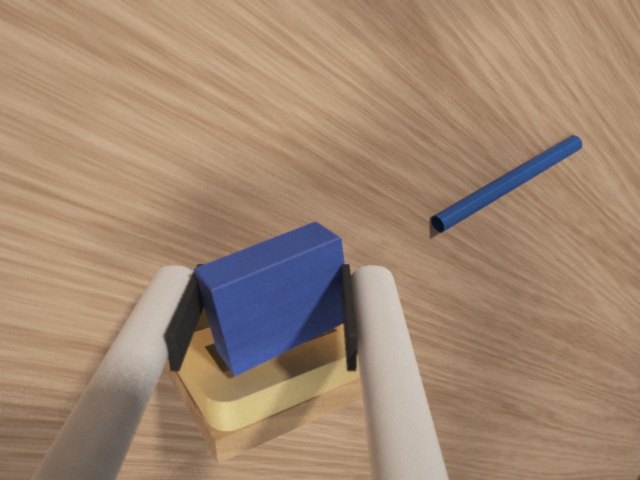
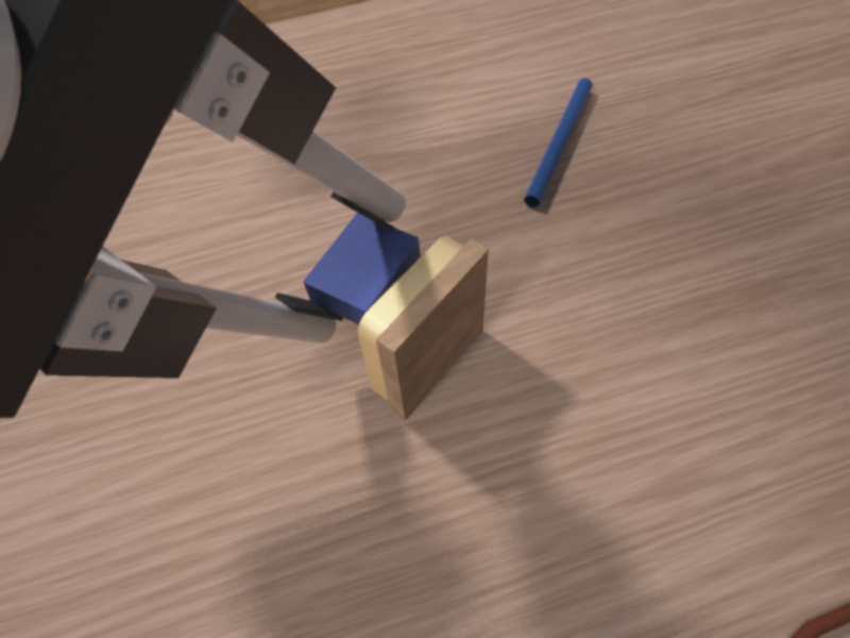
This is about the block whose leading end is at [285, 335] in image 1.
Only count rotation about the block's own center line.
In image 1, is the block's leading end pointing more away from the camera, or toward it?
away
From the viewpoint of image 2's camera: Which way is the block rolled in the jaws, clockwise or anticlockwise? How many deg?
clockwise, 31°
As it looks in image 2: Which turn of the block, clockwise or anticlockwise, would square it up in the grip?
anticlockwise
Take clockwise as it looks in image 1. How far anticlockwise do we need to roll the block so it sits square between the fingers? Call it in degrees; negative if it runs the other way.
-31
